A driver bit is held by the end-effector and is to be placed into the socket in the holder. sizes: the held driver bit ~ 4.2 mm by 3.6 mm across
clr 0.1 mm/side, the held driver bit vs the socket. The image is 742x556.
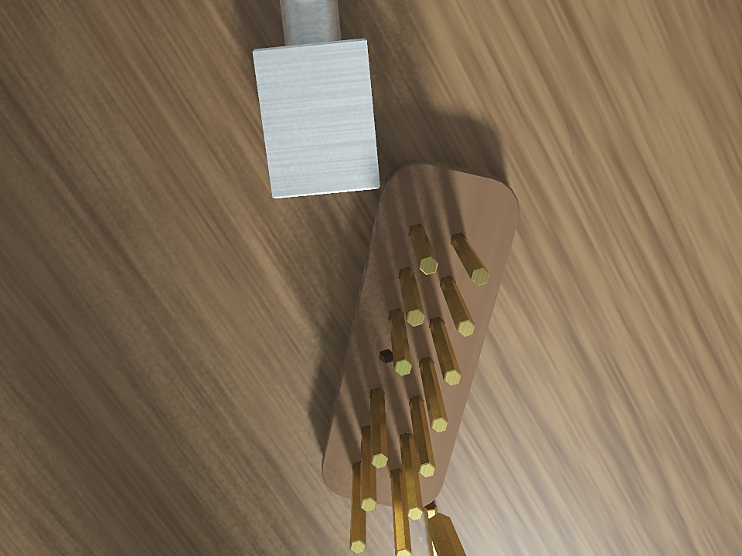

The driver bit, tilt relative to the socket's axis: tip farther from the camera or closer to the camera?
Farther

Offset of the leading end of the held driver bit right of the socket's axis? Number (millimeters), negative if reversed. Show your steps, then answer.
Tip at [438, 523], socket at [386, 356]
Gap along the axis ≈ 74.9 mm
Pushed straight in, it lands at [409, 347]
Its miss has a component of 24.1 px right
Scale that way ≈ 3.63 px/mm
Offset = 24.1 / 3.63 = 6.6 mm
Final answer: 6.6

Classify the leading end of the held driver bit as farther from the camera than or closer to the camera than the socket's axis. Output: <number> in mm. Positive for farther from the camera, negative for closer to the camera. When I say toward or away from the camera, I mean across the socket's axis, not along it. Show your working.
Tip at [438, 523], socket at [386, 356]
Gap along the axis ≈ 74.9 mm
Pushed straight in, it lands at [409, 347]
Its miss has a component of 6.1 px closer to the camera
Scale that way ≈ 3.37 px/mm
Offset = 6.1 / 3.37 = 1.8 mm
Final answer: -1.8

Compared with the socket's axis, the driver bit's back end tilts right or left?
Right

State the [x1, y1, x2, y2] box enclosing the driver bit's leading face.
[427, 512, 449, 534]

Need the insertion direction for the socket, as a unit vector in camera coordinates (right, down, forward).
[-0.01, -0.27, 0.96]

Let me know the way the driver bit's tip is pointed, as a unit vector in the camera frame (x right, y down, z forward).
[-0.11, -0.17, 0.98]

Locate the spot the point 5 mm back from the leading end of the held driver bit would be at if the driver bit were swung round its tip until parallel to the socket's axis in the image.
[442, 543]

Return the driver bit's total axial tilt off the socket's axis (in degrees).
8
